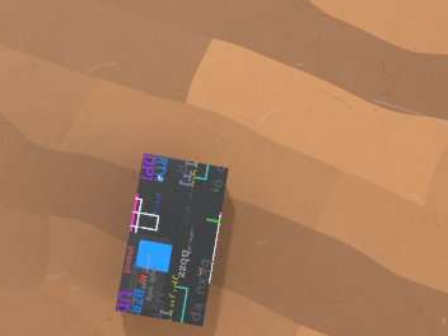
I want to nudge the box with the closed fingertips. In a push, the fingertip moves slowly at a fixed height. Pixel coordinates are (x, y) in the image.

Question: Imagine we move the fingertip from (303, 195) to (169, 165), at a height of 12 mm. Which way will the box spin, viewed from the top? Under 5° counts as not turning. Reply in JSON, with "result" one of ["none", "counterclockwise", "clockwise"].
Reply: {"result": "counterclockwise"}
